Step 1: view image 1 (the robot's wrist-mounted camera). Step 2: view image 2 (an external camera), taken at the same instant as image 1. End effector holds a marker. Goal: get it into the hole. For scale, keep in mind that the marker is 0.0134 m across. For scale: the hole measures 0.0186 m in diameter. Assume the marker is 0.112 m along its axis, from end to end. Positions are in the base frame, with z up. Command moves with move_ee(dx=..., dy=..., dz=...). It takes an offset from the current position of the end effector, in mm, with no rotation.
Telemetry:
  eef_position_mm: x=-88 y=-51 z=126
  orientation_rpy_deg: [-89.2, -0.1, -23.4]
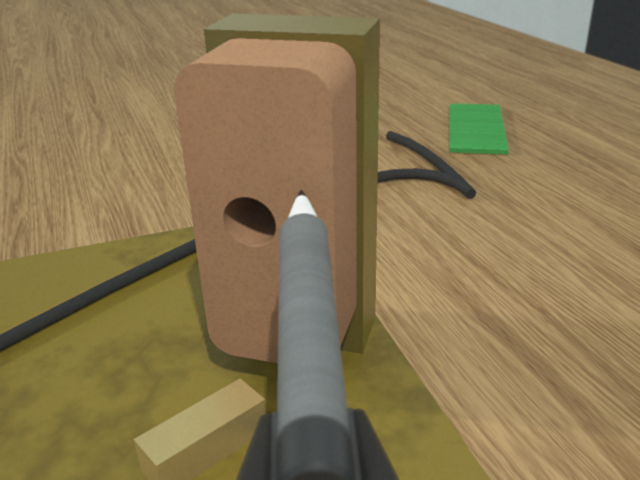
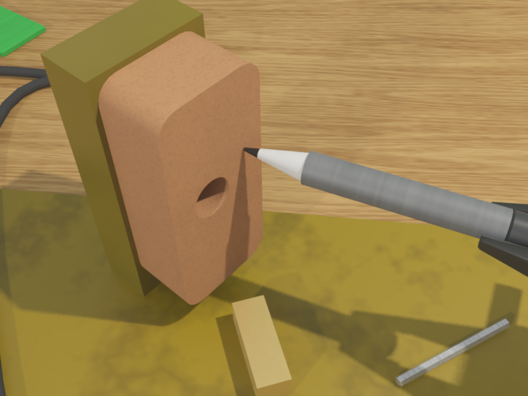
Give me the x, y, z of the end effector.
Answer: x=-88 y=-51 z=126
